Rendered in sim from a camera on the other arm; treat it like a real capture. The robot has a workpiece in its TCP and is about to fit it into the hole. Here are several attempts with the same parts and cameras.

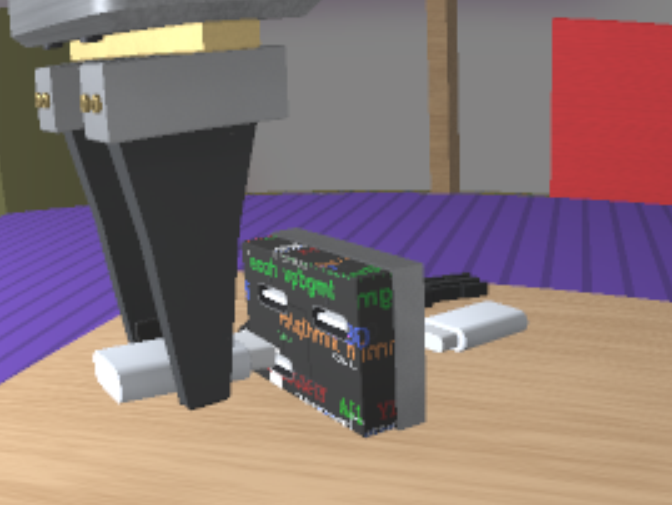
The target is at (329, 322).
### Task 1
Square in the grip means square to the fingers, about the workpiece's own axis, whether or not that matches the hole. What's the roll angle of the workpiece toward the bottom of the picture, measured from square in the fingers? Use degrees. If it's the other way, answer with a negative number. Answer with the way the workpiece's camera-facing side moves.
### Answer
-2

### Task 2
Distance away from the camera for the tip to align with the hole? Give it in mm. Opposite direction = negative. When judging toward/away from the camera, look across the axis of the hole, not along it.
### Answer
+5.7

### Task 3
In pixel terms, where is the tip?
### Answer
(261, 348)

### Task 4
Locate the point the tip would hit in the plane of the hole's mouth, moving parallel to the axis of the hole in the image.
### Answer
(340, 327)

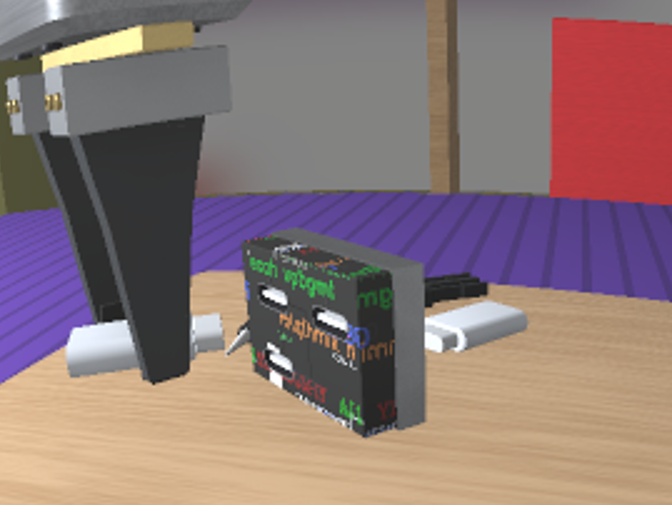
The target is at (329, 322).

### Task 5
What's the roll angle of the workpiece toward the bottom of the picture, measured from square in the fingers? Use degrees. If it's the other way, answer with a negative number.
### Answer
0

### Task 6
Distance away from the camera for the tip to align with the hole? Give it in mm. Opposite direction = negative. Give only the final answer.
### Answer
-9.1

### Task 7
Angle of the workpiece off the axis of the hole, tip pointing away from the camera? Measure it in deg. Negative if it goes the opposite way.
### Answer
-21

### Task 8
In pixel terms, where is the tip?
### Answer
(222, 330)

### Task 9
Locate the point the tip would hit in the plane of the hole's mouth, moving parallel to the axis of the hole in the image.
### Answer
(311, 308)

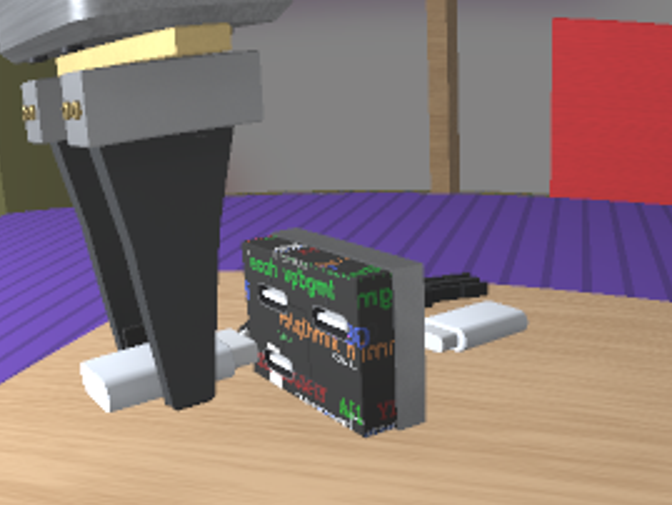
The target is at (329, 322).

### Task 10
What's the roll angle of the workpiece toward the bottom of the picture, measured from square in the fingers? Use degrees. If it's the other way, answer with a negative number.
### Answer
0

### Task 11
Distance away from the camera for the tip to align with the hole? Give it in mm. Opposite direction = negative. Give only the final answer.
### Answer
0.0

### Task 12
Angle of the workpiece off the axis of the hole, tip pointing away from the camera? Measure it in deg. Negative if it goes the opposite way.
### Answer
0

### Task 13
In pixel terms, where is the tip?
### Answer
(243, 344)

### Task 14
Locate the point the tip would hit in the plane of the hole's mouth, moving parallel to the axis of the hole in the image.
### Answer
(329, 322)

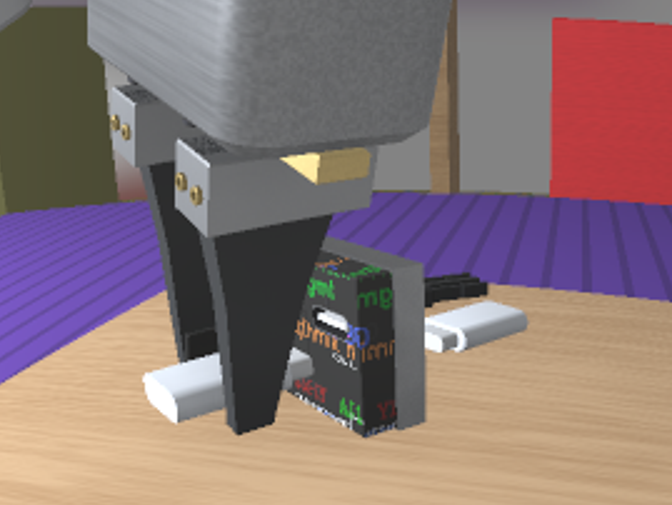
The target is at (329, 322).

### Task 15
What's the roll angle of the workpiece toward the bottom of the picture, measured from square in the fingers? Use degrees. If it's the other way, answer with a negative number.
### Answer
-17

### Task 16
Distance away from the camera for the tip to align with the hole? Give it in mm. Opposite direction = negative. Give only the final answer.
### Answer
-7.5

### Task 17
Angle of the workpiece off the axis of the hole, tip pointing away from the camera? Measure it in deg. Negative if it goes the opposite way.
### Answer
0

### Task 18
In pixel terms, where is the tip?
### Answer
(297, 358)

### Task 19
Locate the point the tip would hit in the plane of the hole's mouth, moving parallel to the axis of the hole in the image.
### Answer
(324, 351)

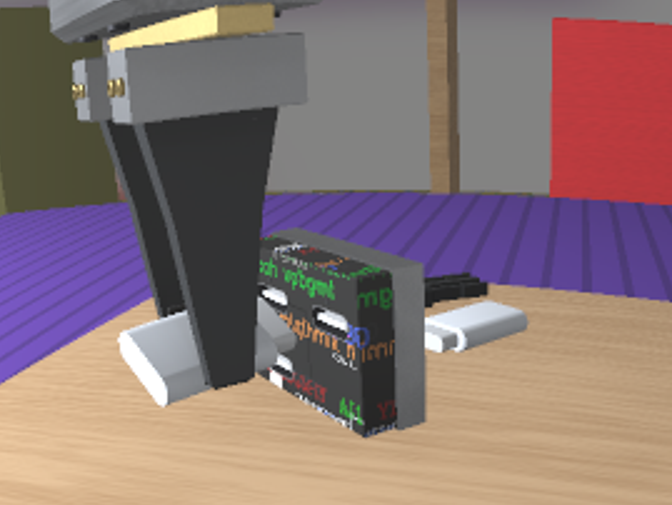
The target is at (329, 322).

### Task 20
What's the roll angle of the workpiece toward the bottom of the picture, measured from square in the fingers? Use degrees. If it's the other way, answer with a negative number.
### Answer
+30

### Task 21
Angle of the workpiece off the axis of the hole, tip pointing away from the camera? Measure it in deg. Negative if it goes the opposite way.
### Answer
+9

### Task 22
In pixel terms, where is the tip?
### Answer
(276, 322)

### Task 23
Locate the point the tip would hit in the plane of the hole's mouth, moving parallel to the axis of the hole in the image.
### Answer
(326, 310)

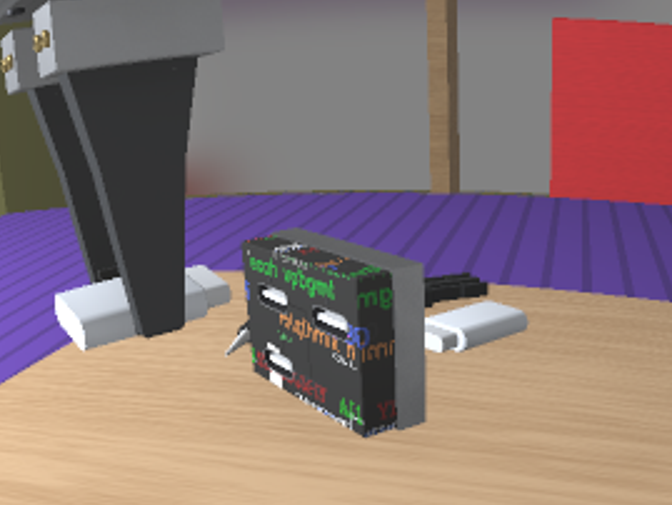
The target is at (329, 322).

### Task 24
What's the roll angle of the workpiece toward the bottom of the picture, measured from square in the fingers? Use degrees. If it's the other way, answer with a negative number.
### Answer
+14

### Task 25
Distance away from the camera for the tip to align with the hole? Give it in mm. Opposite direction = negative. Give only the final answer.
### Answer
-6.7

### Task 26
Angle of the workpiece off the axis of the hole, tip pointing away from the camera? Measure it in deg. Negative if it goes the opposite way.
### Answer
+2

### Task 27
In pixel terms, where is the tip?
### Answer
(215, 283)

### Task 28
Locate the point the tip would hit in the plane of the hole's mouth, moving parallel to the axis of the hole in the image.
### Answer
(305, 263)

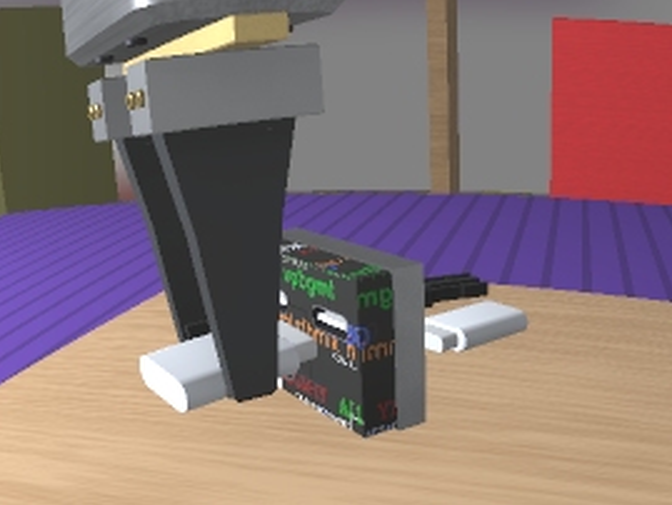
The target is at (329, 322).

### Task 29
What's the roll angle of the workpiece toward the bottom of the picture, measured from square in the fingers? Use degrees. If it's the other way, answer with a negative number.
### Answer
+13

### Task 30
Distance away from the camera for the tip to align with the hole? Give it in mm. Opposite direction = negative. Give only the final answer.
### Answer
+2.1

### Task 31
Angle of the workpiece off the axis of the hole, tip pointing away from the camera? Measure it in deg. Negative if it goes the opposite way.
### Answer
+6

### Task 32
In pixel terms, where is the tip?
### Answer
(297, 338)

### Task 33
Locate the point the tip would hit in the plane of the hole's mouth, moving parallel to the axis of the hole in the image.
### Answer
(334, 328)

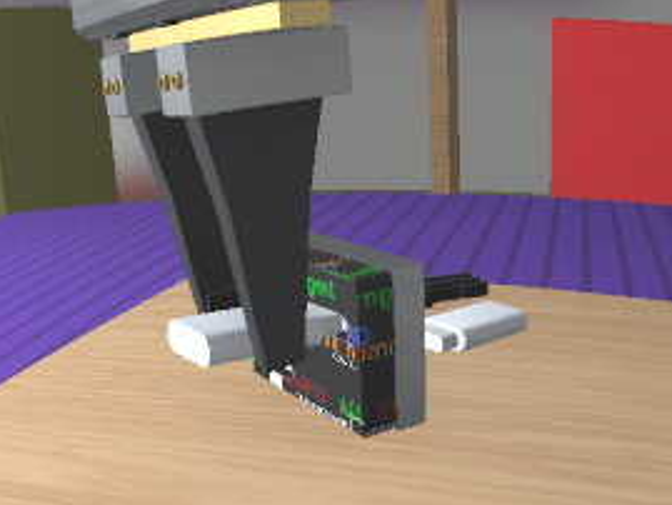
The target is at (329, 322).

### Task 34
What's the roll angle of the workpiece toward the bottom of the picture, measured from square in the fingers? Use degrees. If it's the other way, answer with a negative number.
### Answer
0

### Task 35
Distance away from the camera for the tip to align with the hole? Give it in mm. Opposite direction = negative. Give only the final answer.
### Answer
+1.0

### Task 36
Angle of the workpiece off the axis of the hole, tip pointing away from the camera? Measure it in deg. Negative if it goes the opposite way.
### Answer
+5

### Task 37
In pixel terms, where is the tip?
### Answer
(323, 317)

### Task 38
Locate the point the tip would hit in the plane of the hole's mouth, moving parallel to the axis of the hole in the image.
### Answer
(329, 316)
